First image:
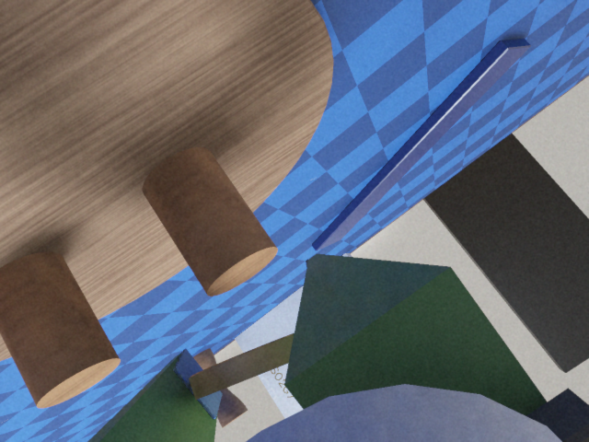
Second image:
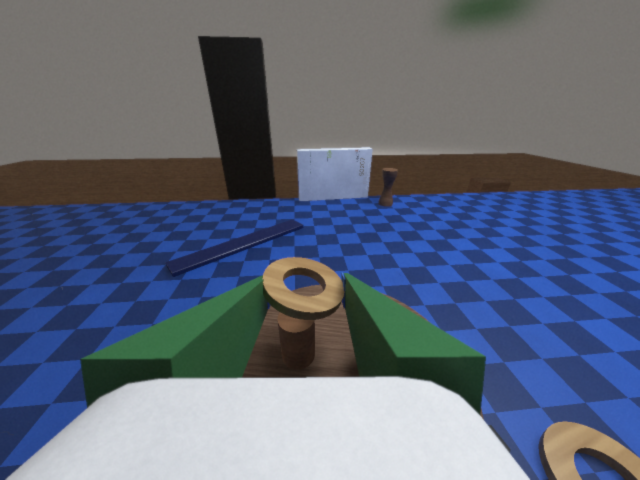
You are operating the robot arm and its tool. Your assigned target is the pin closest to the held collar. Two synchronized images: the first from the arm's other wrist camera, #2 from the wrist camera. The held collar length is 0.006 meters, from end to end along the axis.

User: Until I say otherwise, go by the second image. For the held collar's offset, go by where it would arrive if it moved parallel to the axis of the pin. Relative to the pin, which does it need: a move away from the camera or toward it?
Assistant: toward

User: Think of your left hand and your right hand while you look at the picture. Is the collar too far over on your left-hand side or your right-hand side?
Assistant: It's too far over on the right-hand side.

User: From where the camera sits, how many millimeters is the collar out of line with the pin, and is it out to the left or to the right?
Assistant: 4.8 mm, to the right

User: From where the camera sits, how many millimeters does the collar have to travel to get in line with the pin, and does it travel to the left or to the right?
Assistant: 4.8 mm, to the left

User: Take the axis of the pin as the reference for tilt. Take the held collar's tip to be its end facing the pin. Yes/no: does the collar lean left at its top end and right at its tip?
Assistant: no
